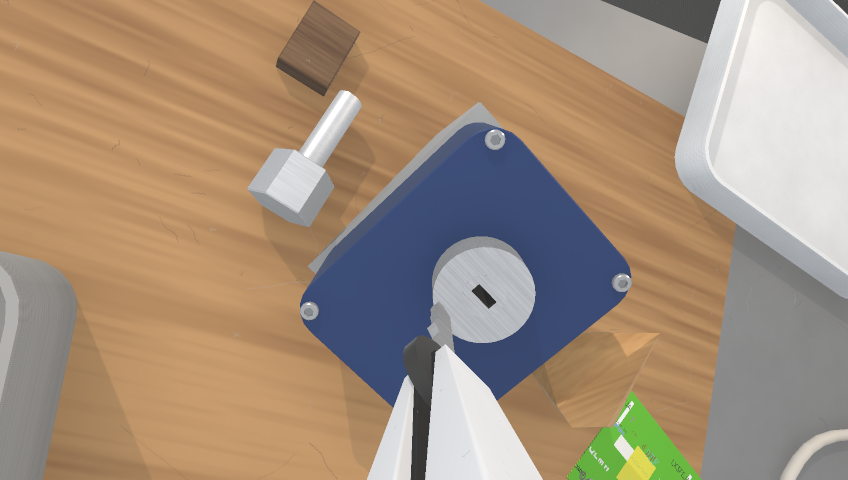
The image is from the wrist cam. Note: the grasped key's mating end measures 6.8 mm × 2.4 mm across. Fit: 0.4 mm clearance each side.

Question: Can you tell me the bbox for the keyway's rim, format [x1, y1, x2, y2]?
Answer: [471, 283, 496, 308]
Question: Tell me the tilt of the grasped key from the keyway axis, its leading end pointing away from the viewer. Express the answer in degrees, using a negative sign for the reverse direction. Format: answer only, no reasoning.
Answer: 0
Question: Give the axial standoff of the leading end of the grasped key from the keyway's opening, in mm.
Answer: 8.2
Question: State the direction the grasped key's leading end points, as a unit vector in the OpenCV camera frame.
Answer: [0.00, -0.26, 0.96]
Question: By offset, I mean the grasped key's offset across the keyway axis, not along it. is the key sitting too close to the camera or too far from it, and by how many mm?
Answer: too close to the camera, 2.9 mm
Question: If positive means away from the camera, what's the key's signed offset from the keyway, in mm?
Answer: -2.9 mm
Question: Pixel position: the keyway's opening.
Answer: x=484, y=296
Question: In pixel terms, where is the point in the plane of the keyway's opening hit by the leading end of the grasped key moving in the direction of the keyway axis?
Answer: x=437, y=295
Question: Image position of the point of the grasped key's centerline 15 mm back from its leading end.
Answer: x=439, y=331
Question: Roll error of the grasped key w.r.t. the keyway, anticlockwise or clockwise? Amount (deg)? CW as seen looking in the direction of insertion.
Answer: 1 deg clockwise
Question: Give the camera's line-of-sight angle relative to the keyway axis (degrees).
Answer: 23
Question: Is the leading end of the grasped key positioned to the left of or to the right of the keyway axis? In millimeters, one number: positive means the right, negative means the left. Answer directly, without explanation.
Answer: -13.0
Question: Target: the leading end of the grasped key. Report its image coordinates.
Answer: x=437, y=306
